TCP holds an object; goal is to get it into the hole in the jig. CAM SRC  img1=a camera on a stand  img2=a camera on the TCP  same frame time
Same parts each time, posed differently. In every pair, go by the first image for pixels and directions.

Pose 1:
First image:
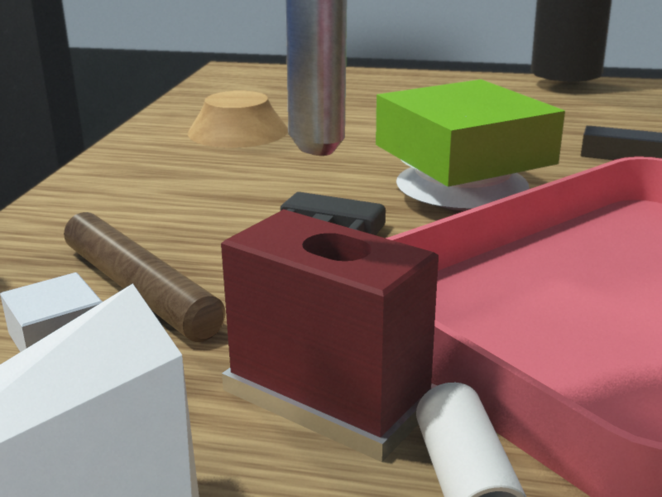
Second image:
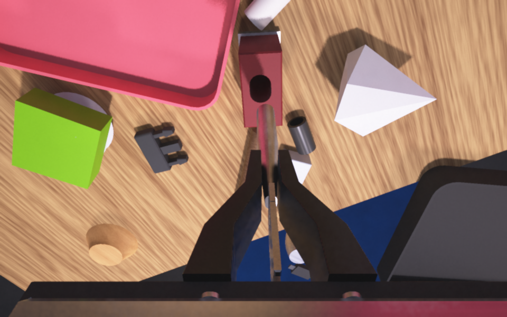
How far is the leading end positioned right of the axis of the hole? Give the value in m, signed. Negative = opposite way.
-0.0049

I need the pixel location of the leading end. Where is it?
[316, 150]

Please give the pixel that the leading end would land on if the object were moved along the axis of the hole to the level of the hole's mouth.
[318, 245]

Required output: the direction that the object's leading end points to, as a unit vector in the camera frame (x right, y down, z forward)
[-0.01, 0.89, 0.45]

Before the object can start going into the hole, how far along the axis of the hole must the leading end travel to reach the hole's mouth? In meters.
0.0259 m

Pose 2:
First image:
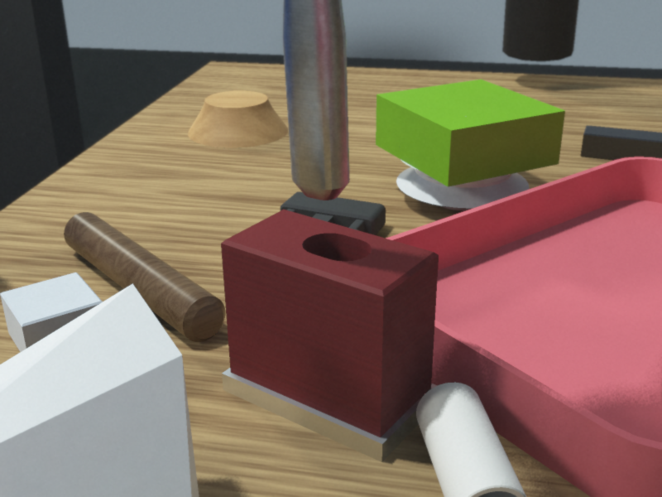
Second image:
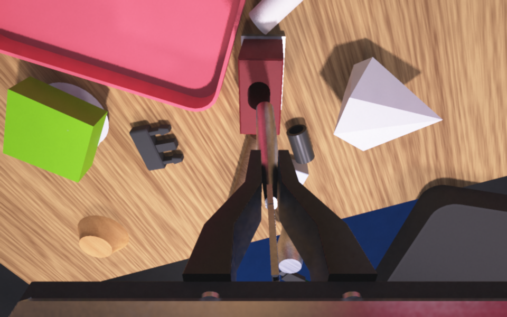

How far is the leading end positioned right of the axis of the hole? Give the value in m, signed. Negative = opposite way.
-0.0038

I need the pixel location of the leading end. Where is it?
[321, 194]

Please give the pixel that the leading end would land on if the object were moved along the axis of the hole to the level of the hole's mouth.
[322, 251]

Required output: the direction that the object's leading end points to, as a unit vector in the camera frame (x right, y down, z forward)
[0.03, 0.87, 0.49]

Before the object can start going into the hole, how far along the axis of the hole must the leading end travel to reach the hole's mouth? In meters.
0.0157 m

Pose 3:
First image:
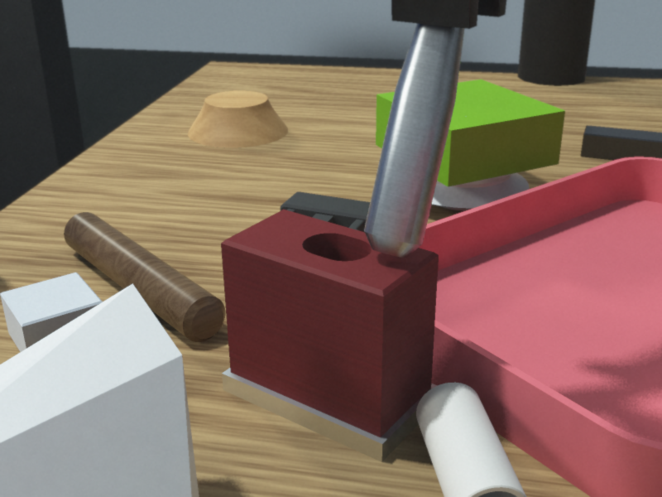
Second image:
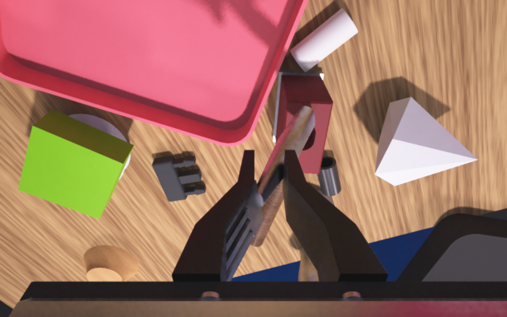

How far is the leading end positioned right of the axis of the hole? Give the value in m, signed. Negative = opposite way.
0.0134

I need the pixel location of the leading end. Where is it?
[389, 253]

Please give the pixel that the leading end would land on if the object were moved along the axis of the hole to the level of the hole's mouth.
[389, 262]

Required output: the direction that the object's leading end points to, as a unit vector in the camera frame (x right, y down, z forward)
[-0.21, 0.97, 0.14]

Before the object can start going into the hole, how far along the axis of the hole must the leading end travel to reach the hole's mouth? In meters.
0.0026 m

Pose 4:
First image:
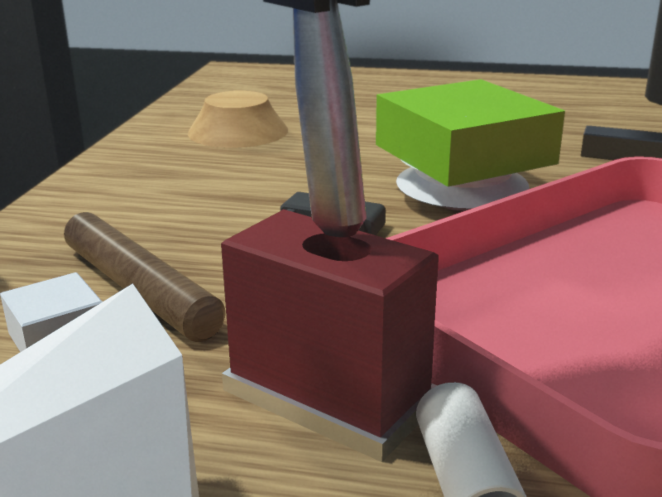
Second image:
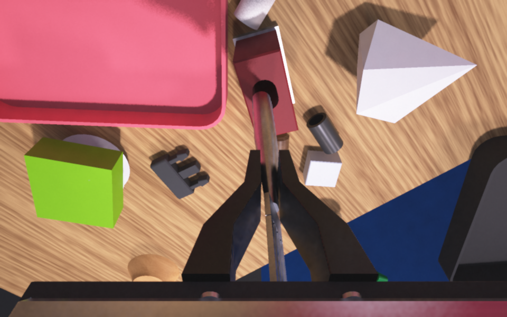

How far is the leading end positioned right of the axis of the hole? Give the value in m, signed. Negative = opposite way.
0.0010

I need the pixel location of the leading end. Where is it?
[340, 232]

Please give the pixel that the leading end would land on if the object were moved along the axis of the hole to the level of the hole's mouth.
[340, 243]

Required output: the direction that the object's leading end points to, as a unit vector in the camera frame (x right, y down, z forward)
[0.11, 0.92, 0.37]

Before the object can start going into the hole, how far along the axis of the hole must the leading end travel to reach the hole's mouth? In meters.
0.0031 m
